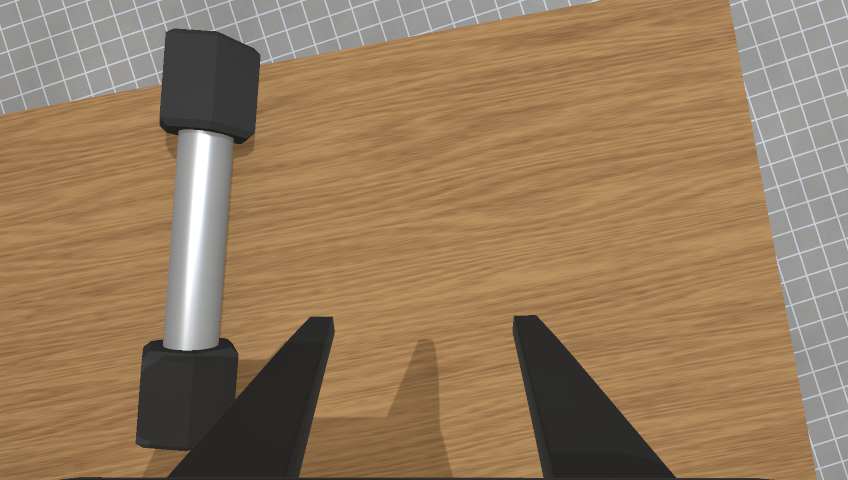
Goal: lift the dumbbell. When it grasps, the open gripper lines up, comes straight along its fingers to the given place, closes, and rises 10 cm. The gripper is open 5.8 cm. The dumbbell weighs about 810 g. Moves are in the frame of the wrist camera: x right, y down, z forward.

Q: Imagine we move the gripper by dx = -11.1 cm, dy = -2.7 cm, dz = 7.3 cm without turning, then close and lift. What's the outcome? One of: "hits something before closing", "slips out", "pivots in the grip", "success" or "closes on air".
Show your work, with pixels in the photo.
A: Open fingertips: (131, 240) and (251, 239)
Their height above the table: 2.0 cm
Way in: clear.
The fingers overlap it by 1.6 cm from their tips.
Width at the pads: 2.4 cm
Once gripped, the pads press on it about 5° from head-on.
Weight: about 810 g
Center of mass: (199, 239)
The pads can hold that.
Answer: success
